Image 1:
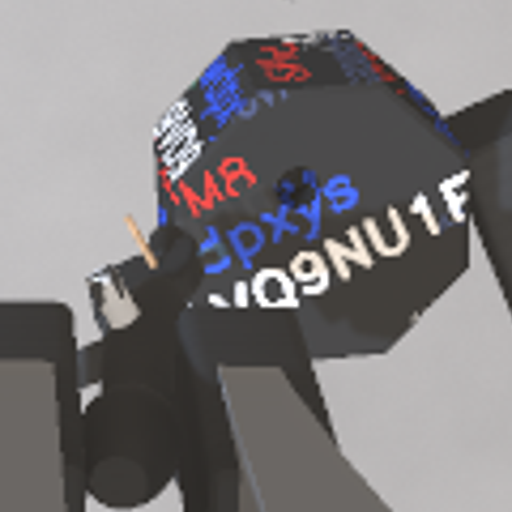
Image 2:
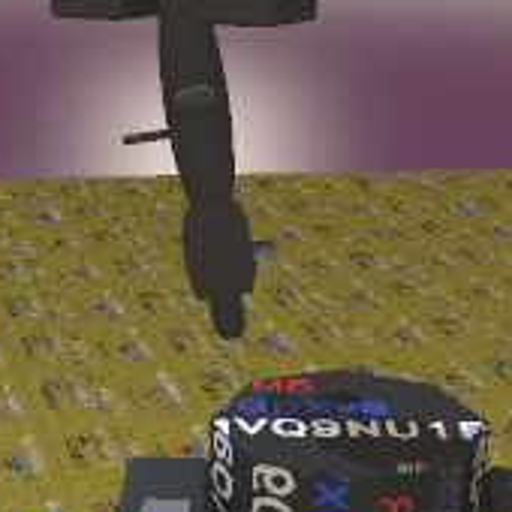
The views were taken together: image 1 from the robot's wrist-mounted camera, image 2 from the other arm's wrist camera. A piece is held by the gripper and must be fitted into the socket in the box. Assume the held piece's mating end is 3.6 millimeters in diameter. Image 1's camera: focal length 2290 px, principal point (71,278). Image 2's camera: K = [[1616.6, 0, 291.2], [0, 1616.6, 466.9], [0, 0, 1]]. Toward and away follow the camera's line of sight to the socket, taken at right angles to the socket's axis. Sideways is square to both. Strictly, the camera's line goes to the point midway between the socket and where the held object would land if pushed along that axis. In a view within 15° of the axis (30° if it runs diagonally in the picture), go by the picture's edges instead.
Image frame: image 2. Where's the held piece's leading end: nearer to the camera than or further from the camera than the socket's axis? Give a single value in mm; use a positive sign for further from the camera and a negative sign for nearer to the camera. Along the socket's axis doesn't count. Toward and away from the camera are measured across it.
2.9
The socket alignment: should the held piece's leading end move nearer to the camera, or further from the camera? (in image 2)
Nearer
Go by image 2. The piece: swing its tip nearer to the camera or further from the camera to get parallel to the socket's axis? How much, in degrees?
Further, 6 deg
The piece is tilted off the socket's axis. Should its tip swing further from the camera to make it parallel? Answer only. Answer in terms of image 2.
Yes
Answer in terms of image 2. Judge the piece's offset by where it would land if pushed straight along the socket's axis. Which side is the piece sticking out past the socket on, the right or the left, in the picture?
left
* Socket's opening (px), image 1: (297,187)
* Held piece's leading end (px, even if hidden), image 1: (170,237)
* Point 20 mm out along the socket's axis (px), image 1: (339,274)
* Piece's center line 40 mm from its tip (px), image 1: (129,433)
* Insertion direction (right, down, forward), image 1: [-0.09, -0.40, 0.91]
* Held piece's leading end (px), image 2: (231,337)
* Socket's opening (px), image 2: (342,398)
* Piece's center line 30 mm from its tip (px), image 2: (189,57)
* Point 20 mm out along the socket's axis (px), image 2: (353,220)
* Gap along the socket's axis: 5.6 mm
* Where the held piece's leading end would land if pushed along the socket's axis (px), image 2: (230,384)
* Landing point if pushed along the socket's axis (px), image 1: (162,214)
